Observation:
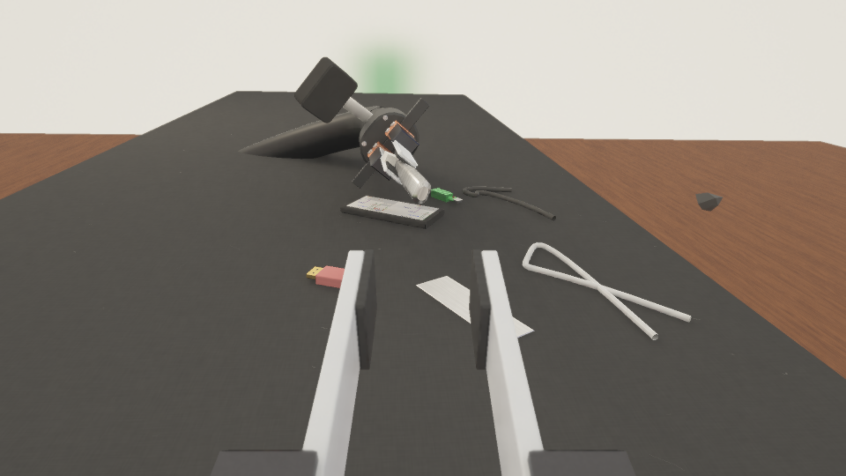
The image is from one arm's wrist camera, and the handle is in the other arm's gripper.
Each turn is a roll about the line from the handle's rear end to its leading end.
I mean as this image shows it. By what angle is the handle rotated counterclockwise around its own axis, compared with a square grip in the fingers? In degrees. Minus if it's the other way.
18
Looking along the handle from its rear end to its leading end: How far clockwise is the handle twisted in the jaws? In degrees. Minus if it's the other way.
18
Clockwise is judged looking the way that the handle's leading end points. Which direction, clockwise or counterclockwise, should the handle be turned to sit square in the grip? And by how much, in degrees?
Counterclockwise, 18°
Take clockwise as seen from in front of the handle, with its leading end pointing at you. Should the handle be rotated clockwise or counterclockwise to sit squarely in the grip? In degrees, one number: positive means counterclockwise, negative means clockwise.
-18
